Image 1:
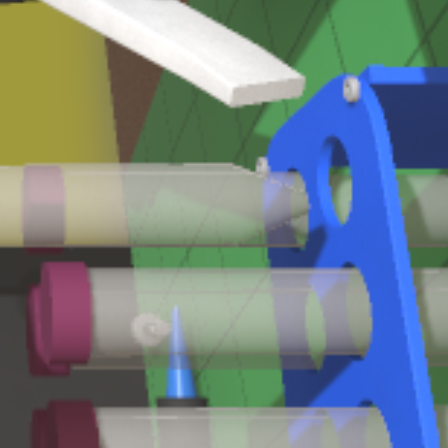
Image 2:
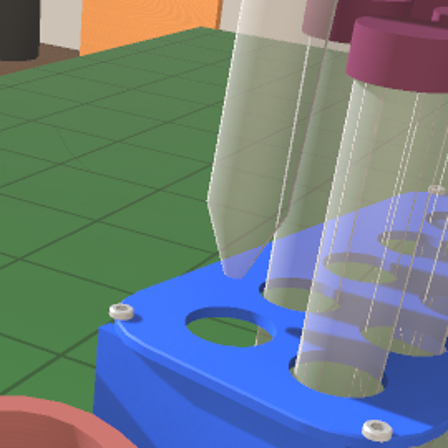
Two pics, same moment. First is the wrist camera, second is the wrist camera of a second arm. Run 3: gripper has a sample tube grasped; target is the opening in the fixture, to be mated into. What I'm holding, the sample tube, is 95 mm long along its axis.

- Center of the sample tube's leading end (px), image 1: (306, 203)
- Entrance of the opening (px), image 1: (334, 182)
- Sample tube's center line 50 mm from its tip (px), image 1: (17, 206)
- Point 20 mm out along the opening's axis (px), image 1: (223, 181)
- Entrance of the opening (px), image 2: (230, 325)
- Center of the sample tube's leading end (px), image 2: (233, 274)
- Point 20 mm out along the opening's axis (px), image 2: (247, 216)
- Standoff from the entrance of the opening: 7 mm
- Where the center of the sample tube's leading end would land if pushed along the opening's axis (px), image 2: (228, 310)
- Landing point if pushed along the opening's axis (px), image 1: (346, 203)

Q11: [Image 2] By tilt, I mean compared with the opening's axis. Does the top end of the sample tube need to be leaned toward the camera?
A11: No

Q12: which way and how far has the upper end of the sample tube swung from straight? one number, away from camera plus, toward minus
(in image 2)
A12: -2°

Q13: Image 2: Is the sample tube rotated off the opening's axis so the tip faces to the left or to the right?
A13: Left

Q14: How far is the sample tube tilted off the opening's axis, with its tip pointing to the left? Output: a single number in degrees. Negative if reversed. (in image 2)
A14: 3

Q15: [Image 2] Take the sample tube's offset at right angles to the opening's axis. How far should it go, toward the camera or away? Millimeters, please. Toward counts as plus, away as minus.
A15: +6 mm
